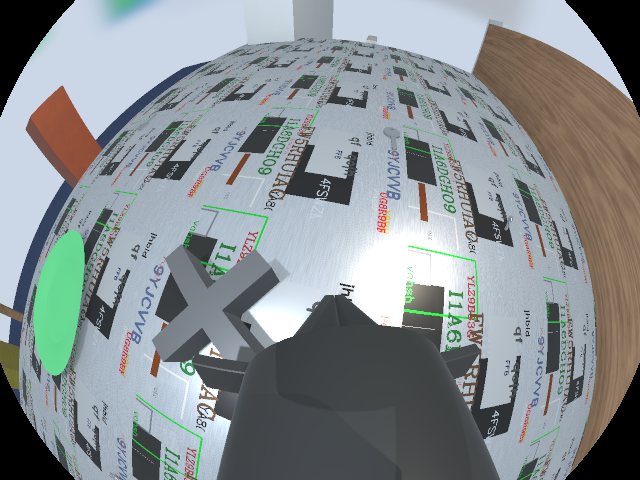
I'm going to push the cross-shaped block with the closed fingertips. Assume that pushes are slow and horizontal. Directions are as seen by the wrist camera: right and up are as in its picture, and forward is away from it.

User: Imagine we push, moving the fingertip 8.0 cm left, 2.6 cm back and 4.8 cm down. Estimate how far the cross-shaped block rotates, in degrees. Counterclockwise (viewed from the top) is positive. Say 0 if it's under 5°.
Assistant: -54

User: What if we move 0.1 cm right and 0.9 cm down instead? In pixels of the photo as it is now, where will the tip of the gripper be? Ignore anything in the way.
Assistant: (336, 310)
